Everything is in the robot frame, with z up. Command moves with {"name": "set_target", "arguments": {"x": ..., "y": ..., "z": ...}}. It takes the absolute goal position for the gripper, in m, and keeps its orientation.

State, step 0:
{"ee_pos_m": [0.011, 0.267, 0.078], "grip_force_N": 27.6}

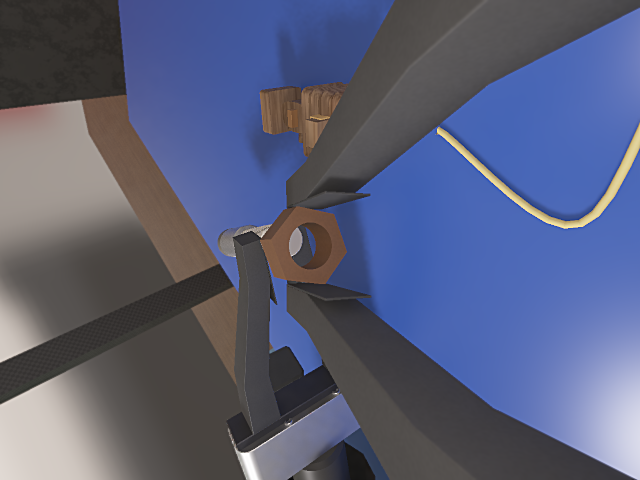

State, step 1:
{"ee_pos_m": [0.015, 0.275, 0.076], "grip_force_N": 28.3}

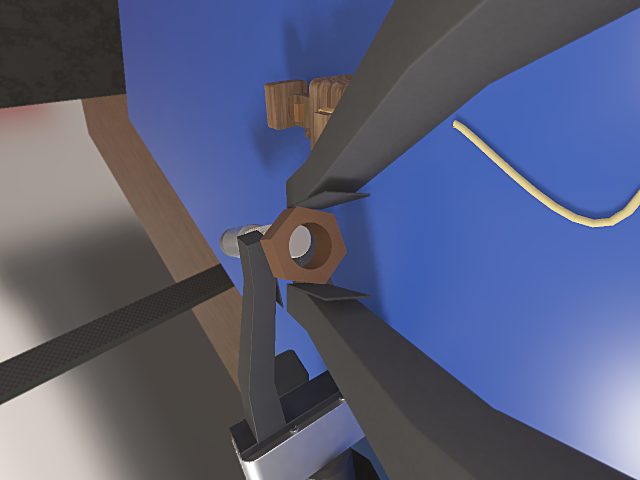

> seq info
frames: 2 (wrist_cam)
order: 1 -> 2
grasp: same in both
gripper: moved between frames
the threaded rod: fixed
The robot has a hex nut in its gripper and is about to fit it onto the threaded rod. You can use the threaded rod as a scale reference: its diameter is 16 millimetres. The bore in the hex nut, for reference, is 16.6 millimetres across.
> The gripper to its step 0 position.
{"name": "set_target", "arguments": {"x": 0.011, "y": 0.267, "z": 0.078}}
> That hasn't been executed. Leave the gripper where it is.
{"name": "set_target", "arguments": {"x": 0.015, "y": 0.275, "z": 0.076}}
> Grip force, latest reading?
28.3 N
